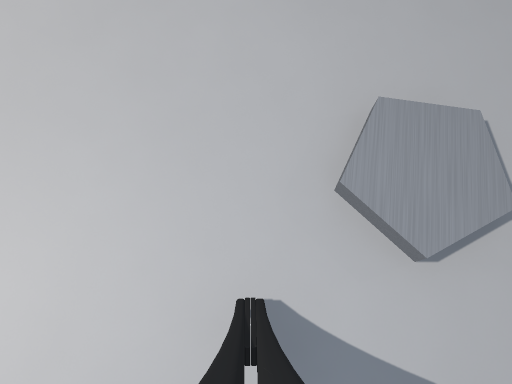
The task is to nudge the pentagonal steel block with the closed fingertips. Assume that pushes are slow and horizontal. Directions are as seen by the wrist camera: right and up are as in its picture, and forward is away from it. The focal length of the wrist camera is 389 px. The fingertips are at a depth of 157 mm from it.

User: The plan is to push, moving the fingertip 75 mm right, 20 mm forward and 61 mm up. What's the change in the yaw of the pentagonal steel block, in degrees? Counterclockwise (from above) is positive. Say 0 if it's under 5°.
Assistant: -13

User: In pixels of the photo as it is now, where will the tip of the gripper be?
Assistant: (414, 159)
